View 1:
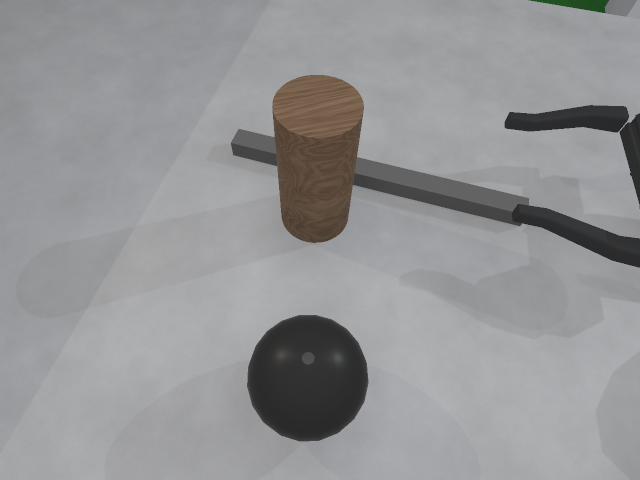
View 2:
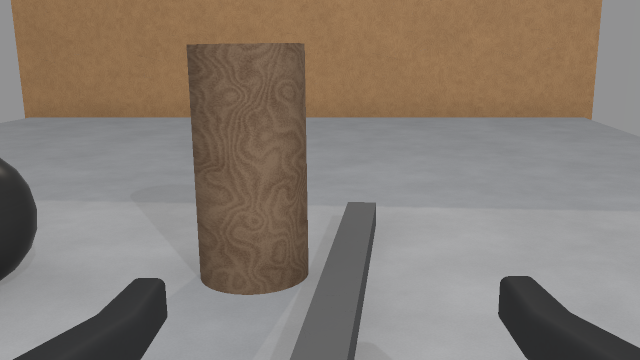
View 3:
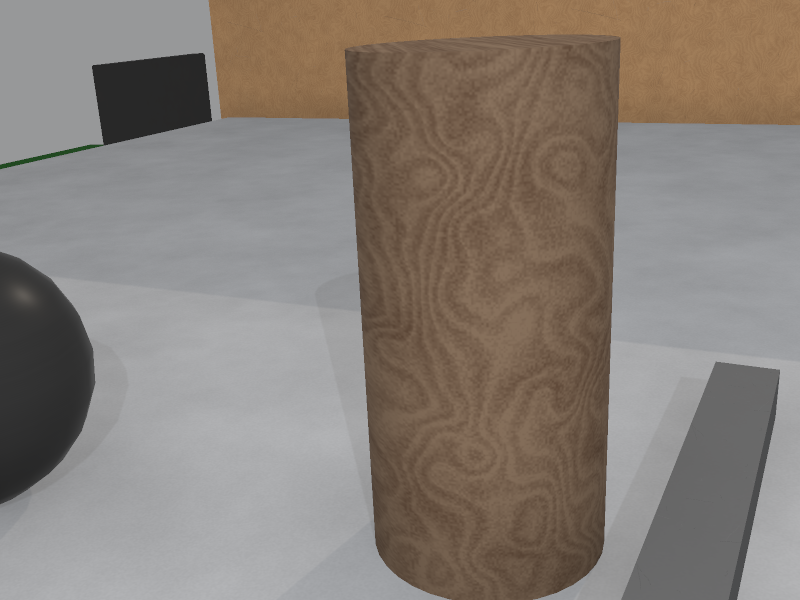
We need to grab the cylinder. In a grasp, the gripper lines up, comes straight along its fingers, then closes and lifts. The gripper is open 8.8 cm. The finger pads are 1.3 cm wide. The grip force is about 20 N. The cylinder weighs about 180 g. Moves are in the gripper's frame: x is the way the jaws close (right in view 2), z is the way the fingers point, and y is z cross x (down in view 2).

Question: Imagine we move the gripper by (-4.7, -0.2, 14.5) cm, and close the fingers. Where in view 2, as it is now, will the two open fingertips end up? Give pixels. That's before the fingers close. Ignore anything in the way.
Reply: (152, 177) and (324, 175)

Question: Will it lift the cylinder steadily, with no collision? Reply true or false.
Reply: true

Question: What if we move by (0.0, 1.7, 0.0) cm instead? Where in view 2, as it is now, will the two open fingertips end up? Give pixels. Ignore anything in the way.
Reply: (170, 357) and (495, 356)

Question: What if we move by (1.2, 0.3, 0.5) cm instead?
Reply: (215, 302) and (537, 301)

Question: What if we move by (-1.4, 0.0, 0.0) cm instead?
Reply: (115, 300) and (446, 298)

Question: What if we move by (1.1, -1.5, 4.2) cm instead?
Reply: (232, 205) and (499, 203)

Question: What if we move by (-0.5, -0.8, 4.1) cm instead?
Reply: (184, 225) and (451, 223)

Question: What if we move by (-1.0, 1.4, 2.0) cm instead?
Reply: (154, 317) and (444, 315)
